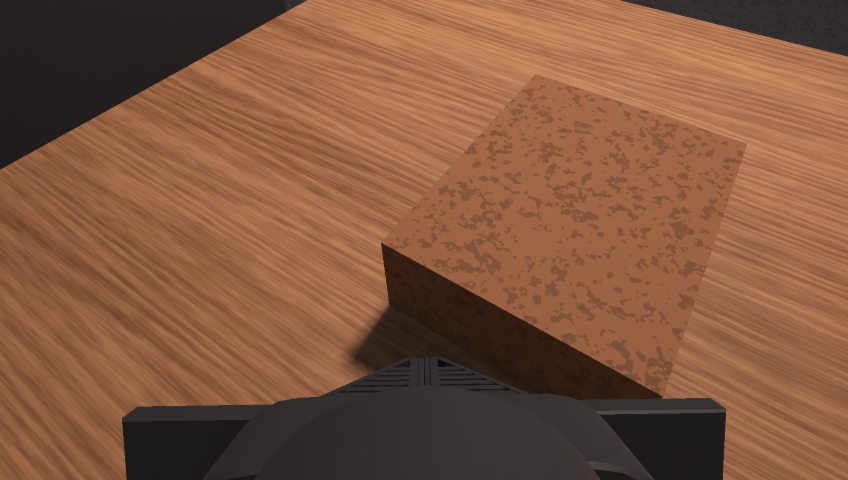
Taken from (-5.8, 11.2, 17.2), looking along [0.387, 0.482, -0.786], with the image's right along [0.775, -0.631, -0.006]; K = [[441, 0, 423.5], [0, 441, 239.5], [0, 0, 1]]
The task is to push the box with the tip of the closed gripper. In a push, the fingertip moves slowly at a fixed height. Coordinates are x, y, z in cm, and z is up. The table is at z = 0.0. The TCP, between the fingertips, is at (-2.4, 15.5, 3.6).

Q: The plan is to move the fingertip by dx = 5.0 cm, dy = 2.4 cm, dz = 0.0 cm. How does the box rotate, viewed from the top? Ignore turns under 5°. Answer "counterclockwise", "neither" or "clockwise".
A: clockwise

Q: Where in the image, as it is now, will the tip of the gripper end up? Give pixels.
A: (485, 243)

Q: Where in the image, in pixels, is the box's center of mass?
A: (566, 224)

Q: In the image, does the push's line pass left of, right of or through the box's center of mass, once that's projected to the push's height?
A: Left of it
